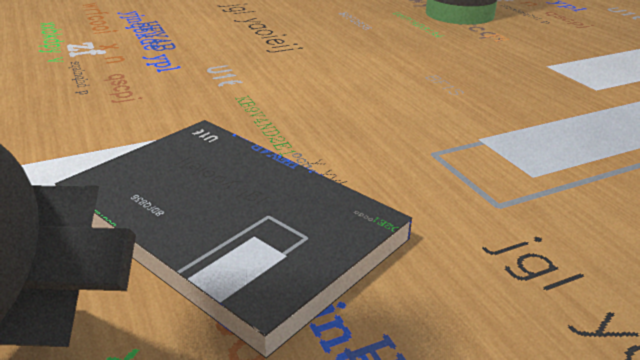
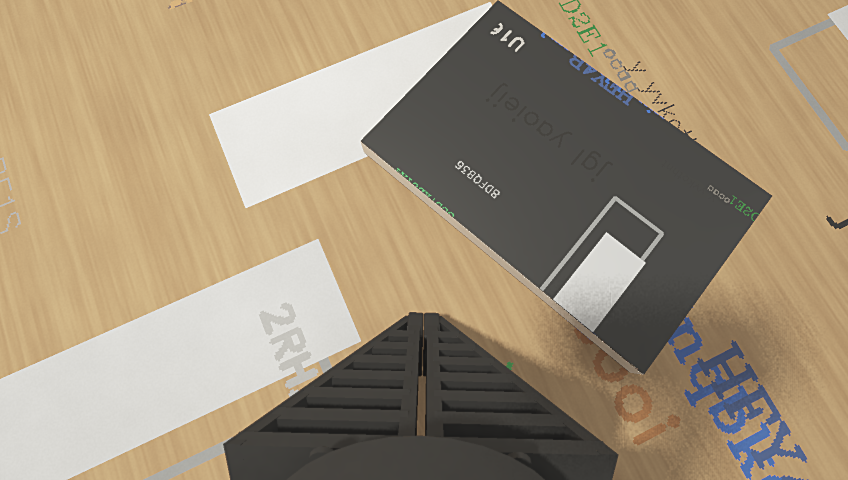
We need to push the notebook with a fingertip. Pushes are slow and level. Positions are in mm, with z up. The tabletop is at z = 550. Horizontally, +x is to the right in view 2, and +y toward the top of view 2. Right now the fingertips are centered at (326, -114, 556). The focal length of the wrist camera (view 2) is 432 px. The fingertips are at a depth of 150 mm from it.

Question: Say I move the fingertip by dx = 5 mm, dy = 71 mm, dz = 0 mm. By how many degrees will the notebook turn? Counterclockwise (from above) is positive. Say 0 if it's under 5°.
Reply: -20

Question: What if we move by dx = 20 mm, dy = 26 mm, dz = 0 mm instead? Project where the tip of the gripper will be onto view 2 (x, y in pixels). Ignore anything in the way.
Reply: (479, 259)

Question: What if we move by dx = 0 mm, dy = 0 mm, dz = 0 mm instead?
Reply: (423, 331)

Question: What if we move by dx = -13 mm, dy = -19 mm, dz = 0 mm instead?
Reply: (386, 389)

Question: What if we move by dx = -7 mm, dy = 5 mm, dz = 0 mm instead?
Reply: (403, 316)
